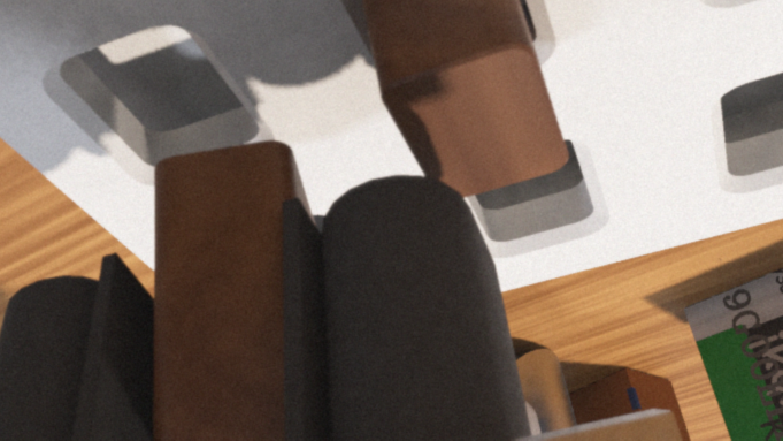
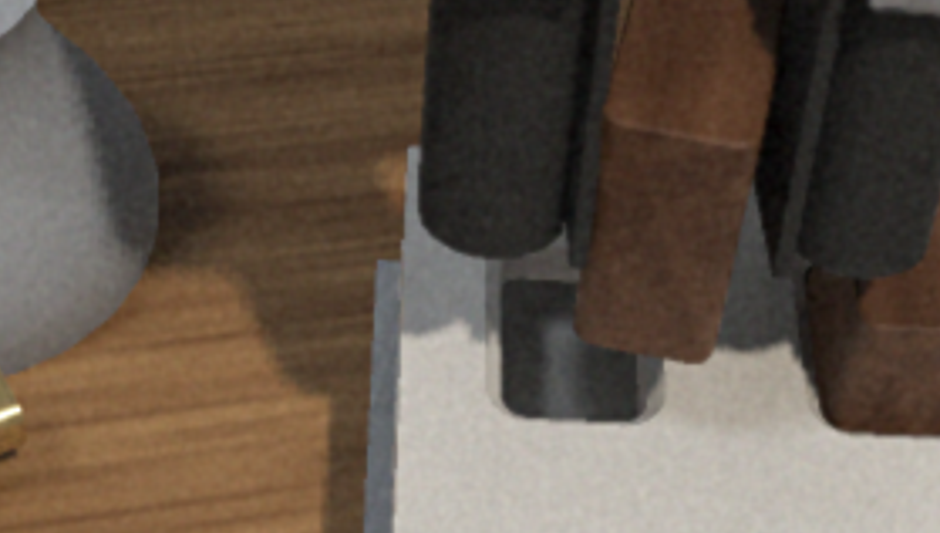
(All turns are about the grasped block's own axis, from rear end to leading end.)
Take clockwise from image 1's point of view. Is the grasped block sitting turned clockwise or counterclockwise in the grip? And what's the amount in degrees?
Clockwise, 12 degrees
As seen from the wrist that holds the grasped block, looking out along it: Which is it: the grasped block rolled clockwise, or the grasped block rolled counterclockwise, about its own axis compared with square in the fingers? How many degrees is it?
Clockwise, 12 degrees
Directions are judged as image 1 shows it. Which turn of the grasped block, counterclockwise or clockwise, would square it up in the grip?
Counterclockwise
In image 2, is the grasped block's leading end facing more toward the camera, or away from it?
Away
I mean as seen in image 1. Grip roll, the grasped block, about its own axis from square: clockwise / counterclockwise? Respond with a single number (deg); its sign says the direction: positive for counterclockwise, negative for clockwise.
-12
